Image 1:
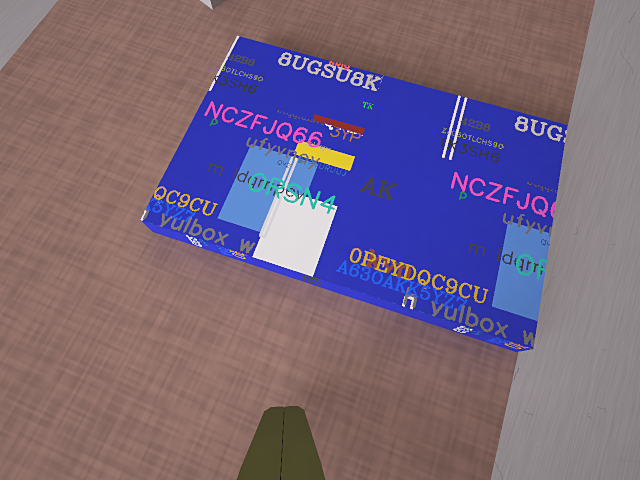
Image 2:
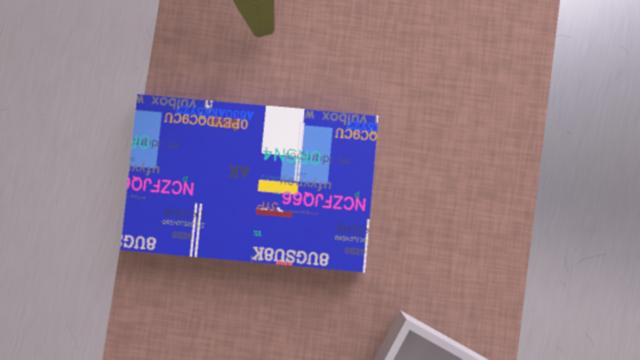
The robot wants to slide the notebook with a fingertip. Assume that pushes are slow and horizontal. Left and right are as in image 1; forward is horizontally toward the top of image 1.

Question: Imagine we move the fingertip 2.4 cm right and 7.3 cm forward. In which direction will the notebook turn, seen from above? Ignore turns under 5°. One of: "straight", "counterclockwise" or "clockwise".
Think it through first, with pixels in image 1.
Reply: The push goes from (284, 410) to (355, 196).
In image 1, it goes mostly up.
The center of mass is at (362, 177).
The push's line passes through the center of mass.
Pushing up, through the center of mass, slides it with almost no turn.
Answer: straight

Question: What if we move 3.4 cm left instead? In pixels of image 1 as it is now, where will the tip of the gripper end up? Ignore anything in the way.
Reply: (173, 410)

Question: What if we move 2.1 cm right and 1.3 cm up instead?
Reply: (357, 412)

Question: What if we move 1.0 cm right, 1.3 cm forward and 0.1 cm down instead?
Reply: (317, 367)

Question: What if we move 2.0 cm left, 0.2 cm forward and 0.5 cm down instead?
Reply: (224, 404)
